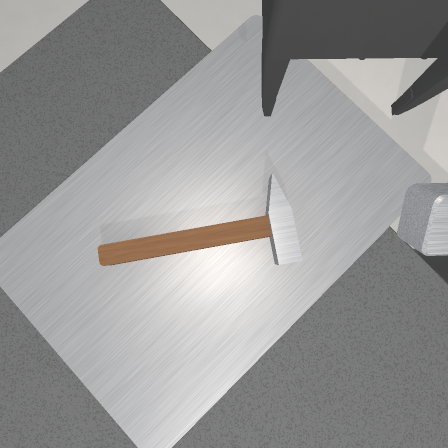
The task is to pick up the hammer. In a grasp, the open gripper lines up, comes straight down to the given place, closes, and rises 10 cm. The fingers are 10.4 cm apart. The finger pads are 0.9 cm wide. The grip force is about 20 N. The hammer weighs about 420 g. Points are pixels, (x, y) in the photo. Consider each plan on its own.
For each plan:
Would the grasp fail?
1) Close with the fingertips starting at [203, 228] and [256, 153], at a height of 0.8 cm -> Yes.
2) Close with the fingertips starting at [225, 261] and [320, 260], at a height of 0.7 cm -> No.
